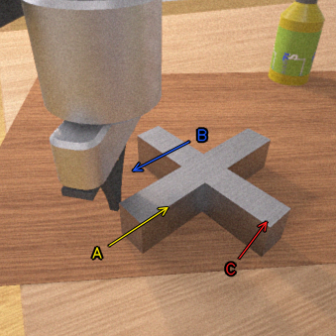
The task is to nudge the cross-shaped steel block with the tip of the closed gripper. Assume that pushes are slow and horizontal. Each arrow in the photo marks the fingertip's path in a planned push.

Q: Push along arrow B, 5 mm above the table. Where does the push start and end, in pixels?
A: From (189, 141) to (133, 170)

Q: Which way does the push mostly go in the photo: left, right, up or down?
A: left

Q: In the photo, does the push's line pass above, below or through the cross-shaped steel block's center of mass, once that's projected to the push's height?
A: Above it

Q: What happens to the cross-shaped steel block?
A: It slides, and turns counterclockwise by about 30° (seen from above).
